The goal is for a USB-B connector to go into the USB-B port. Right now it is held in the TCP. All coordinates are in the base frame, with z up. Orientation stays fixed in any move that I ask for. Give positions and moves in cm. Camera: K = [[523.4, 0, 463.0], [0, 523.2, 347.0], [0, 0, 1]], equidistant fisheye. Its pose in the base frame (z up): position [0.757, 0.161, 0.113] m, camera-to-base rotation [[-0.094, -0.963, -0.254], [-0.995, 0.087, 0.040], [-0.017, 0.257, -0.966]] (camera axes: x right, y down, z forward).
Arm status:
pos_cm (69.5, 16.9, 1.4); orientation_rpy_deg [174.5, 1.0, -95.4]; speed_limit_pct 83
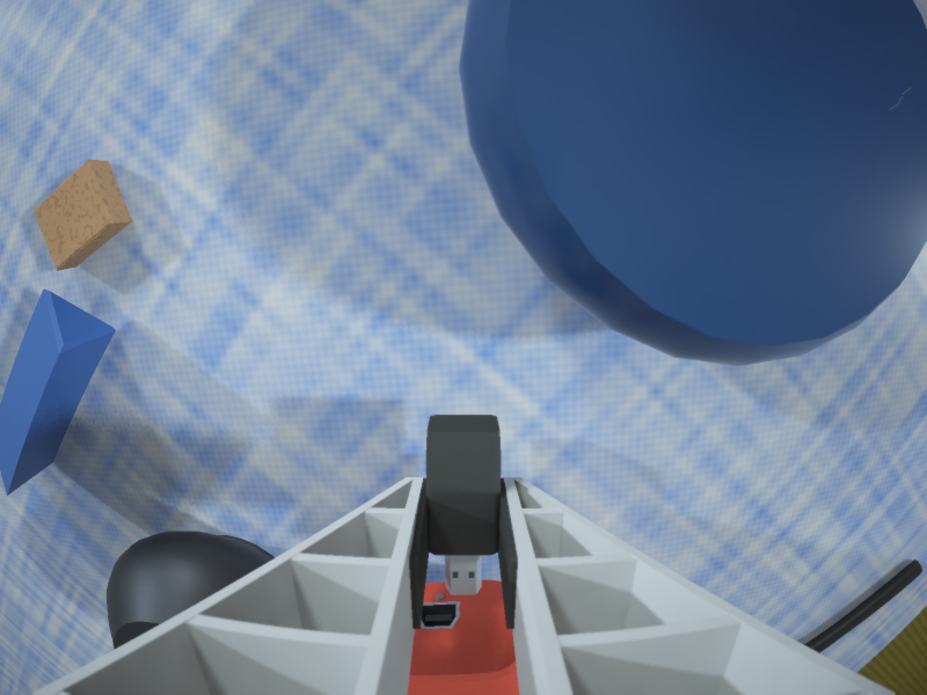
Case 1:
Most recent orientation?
[174.5, 1.0, -95.4]
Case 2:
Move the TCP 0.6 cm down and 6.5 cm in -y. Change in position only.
(0.0, -6.5, -0.6)
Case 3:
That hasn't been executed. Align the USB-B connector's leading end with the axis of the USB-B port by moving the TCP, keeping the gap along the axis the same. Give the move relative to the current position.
(0.0, 0.7, 0.0)
